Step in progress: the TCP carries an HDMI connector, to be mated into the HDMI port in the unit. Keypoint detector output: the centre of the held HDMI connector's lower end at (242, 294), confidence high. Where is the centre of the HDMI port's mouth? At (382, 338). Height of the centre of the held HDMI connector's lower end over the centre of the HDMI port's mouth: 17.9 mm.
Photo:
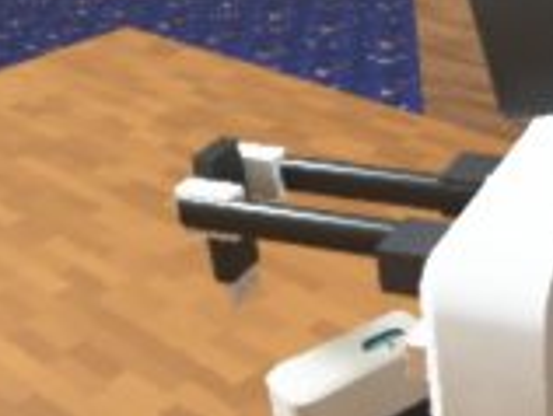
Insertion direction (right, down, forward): [0.07, 0.89, 0.45]
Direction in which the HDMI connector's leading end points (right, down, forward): [0.07, 0.89, 0.45]
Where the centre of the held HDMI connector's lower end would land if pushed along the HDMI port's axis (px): (251, 342)
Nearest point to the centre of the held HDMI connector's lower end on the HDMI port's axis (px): (376, 290)
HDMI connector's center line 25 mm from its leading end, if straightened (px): (229, 224)

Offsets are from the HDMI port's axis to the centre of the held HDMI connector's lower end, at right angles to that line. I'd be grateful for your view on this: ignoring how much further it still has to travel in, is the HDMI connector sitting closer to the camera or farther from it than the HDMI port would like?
farther

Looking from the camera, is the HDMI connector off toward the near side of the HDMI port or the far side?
Far side

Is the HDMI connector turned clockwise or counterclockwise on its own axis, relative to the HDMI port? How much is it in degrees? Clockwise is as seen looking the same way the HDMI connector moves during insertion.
Can't tell exactly from this view: probably between 7° counterclockwise and 39° counterclockwise. A closer look or another angle would help.
